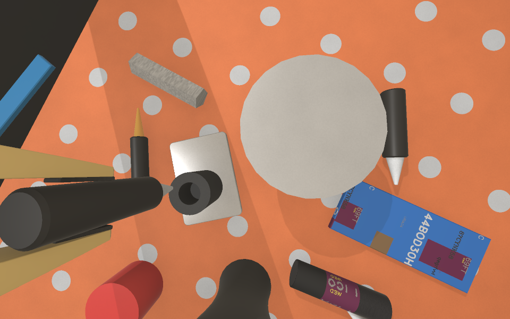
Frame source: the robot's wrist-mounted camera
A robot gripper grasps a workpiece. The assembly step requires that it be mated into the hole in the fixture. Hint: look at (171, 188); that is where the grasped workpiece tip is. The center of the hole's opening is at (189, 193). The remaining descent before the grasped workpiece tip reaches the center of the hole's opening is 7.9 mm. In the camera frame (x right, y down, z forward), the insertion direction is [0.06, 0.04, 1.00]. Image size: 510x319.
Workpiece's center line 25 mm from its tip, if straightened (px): (144, 195)
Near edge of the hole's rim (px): (199, 190)
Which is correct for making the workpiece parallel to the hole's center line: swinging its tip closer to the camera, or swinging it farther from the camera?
Farther
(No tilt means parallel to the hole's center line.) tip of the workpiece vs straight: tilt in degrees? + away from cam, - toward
-4.4°
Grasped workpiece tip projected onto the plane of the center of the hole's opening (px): (177, 186)
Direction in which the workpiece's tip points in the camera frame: [0.14, 0.05, 0.99]
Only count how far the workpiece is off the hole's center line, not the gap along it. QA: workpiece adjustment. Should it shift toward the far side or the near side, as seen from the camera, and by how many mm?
Near side, 5.7 mm
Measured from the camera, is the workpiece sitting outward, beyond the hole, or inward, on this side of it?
Outward
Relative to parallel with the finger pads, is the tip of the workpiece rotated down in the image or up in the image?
Up
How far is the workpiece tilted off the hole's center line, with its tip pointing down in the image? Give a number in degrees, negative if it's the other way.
1.9
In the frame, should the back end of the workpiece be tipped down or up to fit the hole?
down
